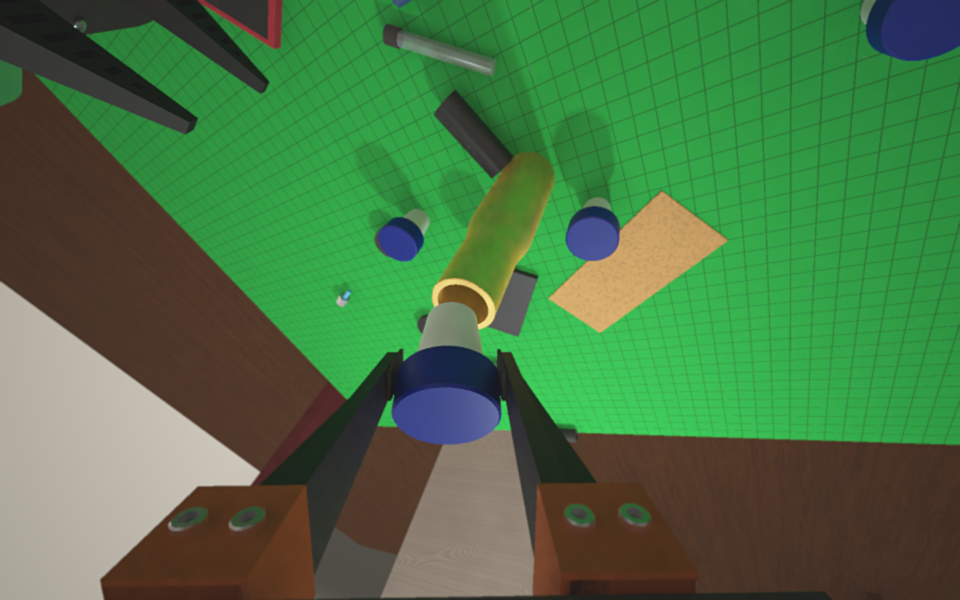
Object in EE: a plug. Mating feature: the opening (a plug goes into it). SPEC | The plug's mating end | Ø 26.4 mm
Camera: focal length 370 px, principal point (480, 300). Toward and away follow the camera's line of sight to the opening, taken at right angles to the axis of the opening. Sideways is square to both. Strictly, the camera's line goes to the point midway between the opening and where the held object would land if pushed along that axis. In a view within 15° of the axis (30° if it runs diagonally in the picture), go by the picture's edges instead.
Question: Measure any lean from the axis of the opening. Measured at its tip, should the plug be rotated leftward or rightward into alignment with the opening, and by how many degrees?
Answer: Rightward, 17°

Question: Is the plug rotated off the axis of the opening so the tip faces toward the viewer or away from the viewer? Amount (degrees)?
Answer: away, 8°

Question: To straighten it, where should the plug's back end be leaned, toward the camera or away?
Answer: It should be leaned away from the camera.

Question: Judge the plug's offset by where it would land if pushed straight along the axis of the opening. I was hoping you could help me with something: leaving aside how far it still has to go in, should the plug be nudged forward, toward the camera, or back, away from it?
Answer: back

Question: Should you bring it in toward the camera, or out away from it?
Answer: Out away from it

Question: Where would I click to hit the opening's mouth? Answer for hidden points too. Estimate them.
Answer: (462, 305)

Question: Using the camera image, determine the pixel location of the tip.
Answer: (452, 320)

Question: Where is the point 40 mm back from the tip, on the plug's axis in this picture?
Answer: (447, 401)

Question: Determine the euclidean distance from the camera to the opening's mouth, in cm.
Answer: 18.5 cm

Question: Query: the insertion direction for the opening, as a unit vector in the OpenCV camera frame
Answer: [0.30, -0.64, 0.71]

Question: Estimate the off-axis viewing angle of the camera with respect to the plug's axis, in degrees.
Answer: 44°

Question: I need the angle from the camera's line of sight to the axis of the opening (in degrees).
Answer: 47°

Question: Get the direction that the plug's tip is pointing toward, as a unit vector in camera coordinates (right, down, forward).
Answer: [-0.02, -0.66, 0.75]

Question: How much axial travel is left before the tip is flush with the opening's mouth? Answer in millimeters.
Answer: 22.9 mm

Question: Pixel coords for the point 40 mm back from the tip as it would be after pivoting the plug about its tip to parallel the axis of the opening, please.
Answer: (411, 397)

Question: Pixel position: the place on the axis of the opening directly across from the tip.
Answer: (445, 338)

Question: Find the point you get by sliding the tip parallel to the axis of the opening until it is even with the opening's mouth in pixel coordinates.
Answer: (469, 287)
